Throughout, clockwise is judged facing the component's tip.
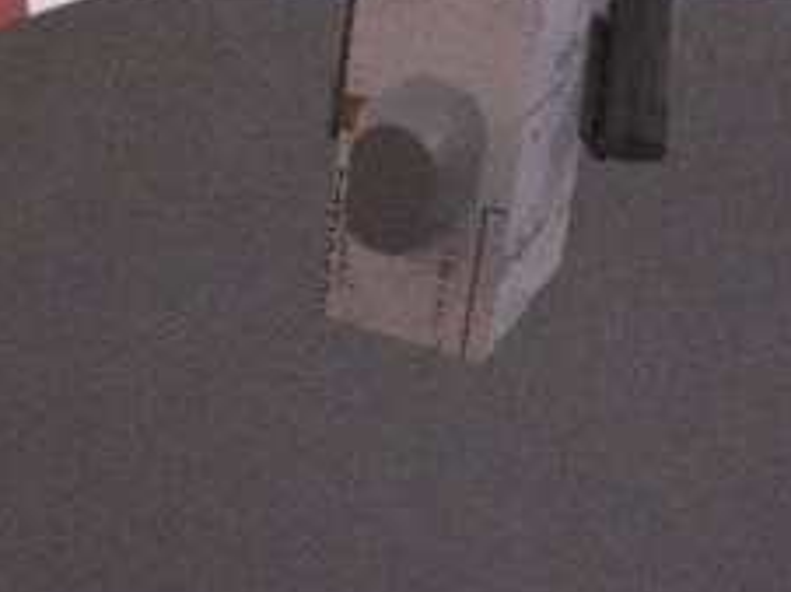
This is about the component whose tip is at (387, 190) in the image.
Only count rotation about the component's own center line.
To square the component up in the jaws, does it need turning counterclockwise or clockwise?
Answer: counterclockwise
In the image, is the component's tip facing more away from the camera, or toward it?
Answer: toward
